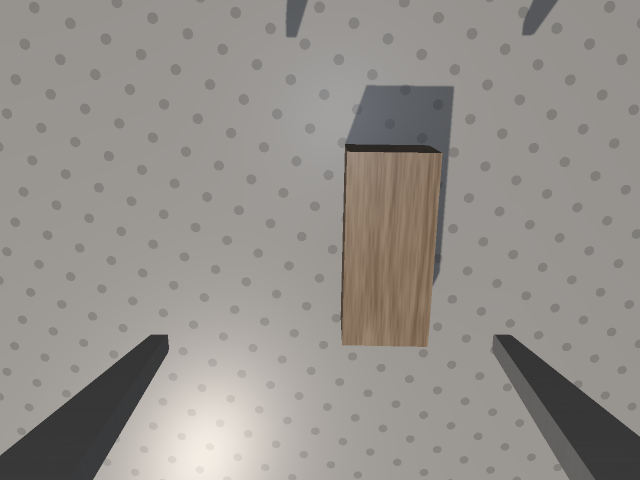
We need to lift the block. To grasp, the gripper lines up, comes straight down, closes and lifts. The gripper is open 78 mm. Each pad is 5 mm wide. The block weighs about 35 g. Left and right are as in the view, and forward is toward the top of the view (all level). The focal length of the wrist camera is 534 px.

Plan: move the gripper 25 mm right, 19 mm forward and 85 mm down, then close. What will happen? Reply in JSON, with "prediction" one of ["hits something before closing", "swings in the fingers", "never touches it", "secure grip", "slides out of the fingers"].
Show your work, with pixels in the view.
Open fingertips: (292, 196) and (496, 195)
Their height above the table: 6 mm
Way in: clear.
The fingers overlap it by 20 mm from their tips.
Width at the pads: 32 mm
Once gripped, the pads press on it head-on.
Weight: about 35 g
Center of mass: (385, 244), 17 mm horizontally from the middle of where it's gripped
The pads can hold that.
Answer: {"prediction": "secure grip"}

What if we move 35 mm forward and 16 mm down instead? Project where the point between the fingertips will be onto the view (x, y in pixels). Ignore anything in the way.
(330, 184)

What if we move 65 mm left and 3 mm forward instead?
(59, 327)

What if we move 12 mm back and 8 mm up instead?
(329, 406)

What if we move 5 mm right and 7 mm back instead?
(349, 367)

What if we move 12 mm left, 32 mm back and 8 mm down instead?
(285, 434)

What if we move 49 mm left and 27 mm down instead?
(159, 298)

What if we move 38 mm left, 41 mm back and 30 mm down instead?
(208, 413)
